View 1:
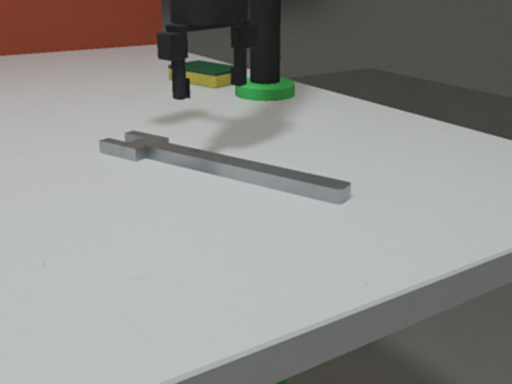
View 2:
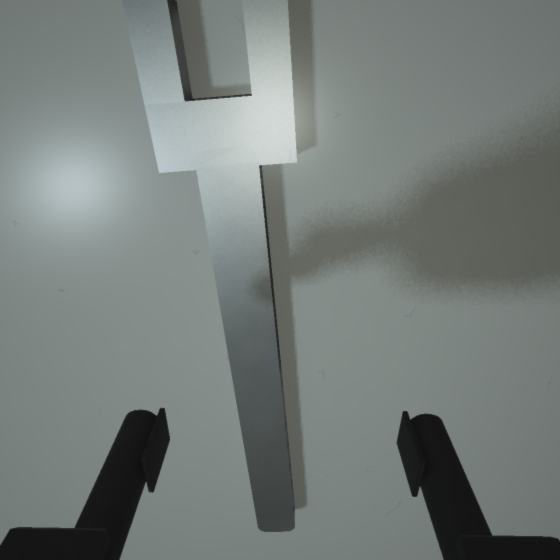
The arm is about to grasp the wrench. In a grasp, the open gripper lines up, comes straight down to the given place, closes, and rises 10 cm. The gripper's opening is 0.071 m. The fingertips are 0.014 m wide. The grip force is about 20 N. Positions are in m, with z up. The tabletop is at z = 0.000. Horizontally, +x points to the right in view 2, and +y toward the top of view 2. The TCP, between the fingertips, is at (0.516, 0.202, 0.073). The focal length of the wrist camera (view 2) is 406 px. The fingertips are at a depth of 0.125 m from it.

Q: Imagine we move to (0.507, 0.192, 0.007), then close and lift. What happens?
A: It's held firmly, and lifts cleanly.

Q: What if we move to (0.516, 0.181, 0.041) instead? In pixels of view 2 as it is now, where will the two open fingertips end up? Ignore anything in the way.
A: (195, 400) and (372, 402)

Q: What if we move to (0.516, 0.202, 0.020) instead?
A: (200, 326) and (368, 328)

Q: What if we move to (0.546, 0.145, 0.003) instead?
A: (273, 397) and (409, 399)

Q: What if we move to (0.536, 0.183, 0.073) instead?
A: (234, 464) and (451, 468)
